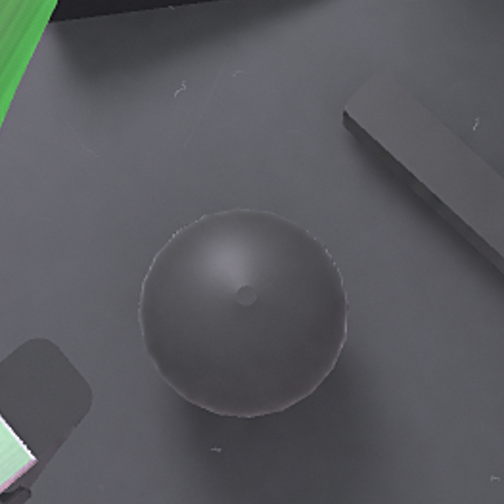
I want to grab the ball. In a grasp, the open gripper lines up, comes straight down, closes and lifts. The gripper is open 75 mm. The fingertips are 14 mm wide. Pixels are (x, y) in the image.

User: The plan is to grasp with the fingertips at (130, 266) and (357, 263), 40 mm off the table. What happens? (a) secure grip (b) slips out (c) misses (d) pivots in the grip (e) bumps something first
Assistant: a
